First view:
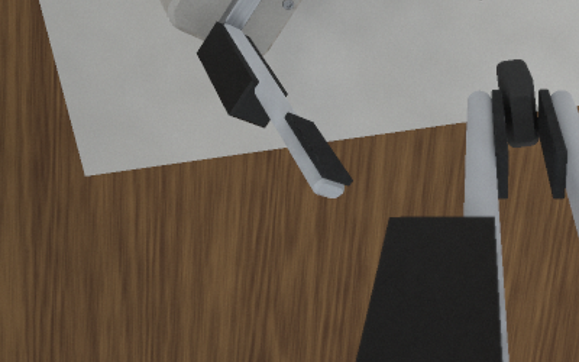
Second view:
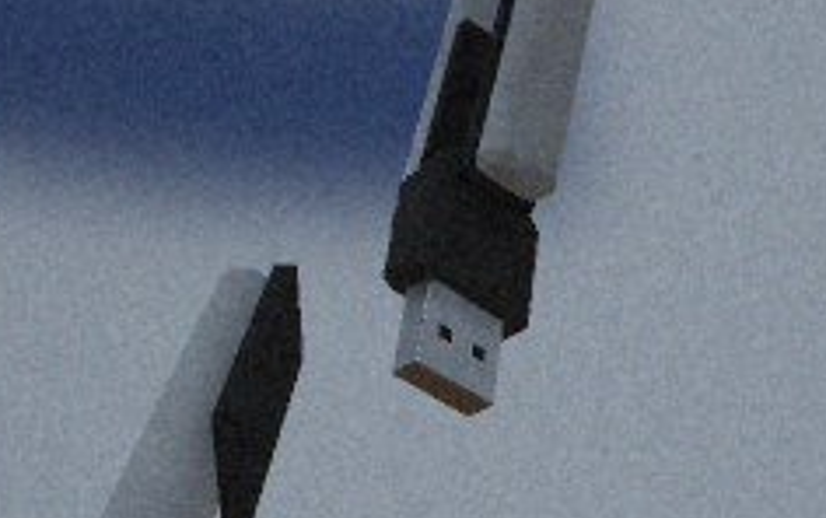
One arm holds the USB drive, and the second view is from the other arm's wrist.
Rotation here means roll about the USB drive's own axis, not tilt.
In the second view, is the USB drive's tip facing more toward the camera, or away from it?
Toward
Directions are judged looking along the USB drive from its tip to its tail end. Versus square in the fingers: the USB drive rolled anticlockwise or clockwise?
Clockwise
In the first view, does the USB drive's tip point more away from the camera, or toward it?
Away
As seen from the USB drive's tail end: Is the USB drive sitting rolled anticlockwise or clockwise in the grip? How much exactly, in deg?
Anticlockwise, 7 degrees
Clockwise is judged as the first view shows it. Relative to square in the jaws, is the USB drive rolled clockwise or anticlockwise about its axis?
Anticlockwise
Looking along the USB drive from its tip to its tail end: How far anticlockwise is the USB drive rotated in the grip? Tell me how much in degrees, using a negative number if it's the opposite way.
-7
